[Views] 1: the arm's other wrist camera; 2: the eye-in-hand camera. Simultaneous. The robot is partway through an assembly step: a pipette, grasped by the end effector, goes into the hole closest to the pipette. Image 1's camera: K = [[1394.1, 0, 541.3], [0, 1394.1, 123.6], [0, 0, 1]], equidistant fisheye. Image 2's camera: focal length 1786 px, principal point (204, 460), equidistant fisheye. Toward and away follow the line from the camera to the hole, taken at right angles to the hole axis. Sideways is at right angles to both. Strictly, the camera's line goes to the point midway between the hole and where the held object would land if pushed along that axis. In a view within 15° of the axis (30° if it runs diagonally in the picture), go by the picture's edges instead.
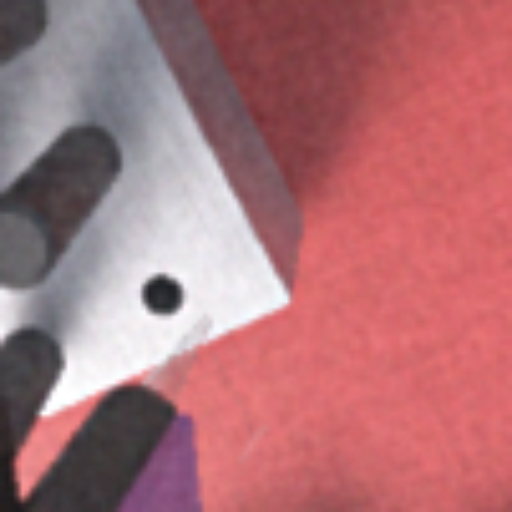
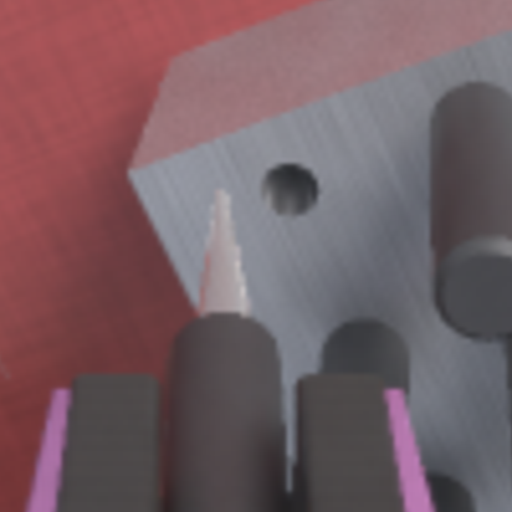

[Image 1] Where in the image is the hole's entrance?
(162, 295)
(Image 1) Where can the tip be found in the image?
(208, 319)
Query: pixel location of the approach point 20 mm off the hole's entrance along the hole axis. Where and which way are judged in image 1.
(140, 347)
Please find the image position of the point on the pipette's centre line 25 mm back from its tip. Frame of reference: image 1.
(163, 386)
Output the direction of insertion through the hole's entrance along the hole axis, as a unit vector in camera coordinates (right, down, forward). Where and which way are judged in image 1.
[-0.11, -0.21, 0.97]
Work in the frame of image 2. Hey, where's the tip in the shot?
(220, 193)
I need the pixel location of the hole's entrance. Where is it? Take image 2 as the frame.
(289, 190)
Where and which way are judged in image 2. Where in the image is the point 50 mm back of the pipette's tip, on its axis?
(225, 438)
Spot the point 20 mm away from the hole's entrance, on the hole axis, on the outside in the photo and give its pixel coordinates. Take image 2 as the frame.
(276, 266)
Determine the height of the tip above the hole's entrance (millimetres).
6 mm
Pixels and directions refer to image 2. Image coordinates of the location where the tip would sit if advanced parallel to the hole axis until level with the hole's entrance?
(225, 174)
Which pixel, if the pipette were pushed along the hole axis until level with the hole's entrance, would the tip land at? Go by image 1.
(213, 305)
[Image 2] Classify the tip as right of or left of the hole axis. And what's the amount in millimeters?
left, 7 mm
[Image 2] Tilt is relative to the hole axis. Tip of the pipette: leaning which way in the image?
Left
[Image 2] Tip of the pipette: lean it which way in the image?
Right
